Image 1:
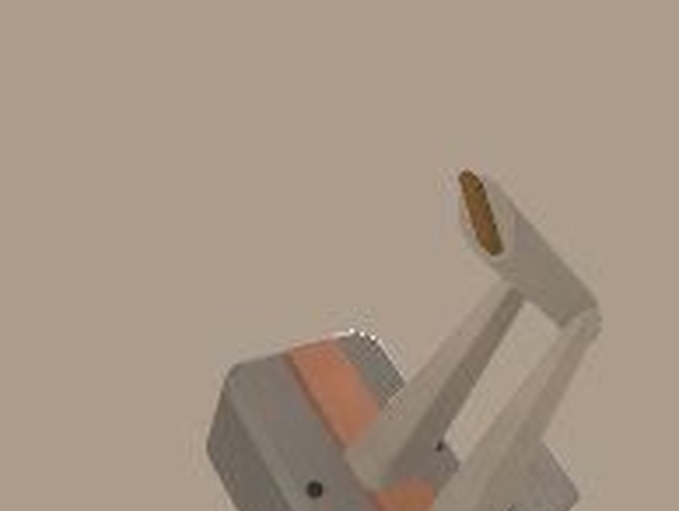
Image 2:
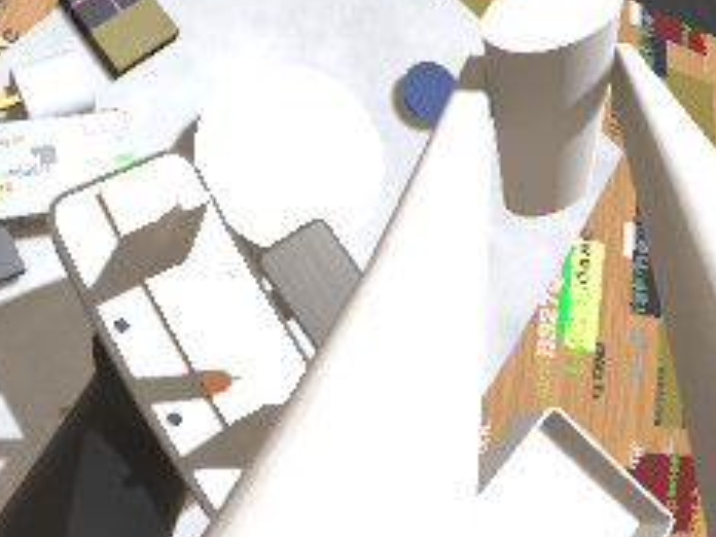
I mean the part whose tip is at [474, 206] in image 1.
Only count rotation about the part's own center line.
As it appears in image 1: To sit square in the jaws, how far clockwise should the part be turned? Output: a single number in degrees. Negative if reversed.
-19
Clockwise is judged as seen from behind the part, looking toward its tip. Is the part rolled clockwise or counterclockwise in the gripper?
counterclockwise
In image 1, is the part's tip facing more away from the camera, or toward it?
toward
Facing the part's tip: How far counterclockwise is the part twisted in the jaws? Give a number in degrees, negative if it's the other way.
-19
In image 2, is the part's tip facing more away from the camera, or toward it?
away
